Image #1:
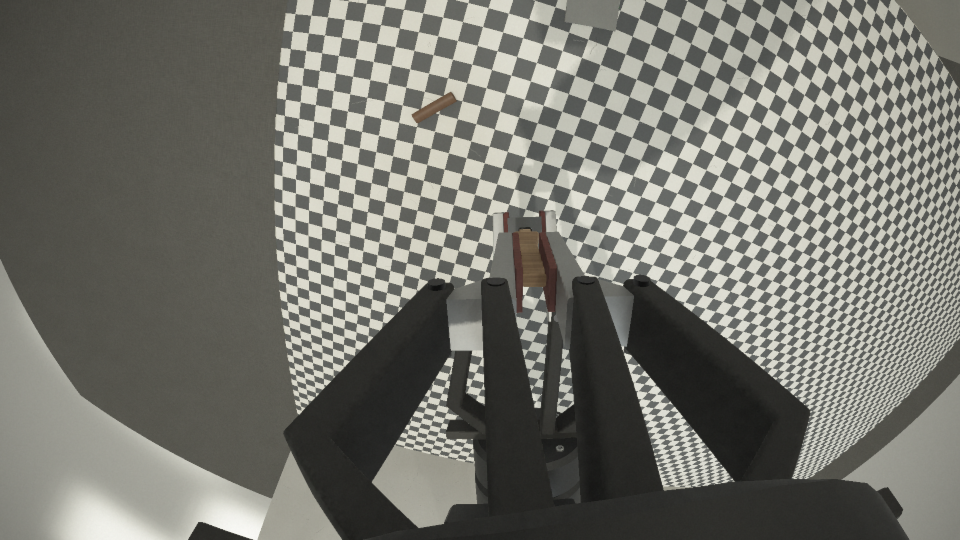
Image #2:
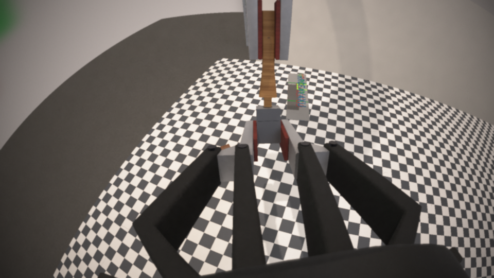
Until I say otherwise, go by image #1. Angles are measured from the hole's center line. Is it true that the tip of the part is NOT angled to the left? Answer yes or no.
no
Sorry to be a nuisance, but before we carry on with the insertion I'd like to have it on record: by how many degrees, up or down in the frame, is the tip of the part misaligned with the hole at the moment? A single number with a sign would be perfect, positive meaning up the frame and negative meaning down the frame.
+11.9°
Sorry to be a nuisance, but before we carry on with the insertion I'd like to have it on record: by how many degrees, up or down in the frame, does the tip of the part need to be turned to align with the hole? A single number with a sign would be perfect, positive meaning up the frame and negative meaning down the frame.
-11.9°
